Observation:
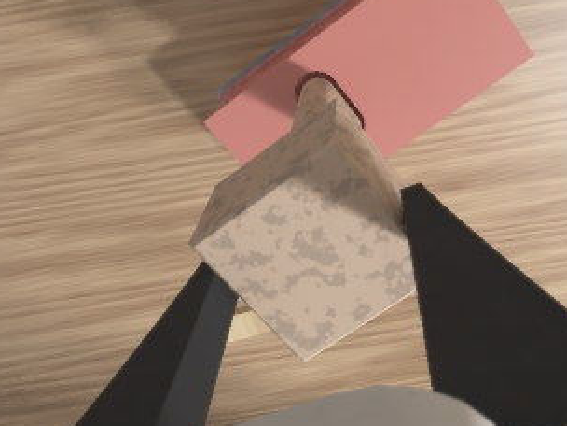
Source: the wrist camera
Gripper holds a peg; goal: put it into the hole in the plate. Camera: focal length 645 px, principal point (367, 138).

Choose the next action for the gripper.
It's lined up and straight, so guide it straight in.

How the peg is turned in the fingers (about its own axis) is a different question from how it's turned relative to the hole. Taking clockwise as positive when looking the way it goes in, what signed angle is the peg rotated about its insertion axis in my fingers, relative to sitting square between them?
-15.6°

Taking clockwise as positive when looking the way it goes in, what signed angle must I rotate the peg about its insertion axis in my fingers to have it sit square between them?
15.6°
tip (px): (331, 110)
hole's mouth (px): (330, 109)
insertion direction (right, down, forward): [-0.02, -0.35, 0.94]
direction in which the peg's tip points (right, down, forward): [-0.02, -0.35, 0.94]
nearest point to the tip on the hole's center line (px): (330, 109)
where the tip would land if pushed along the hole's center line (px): (331, 110)
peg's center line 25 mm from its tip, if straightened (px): (329, 133)
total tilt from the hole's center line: 0.1°
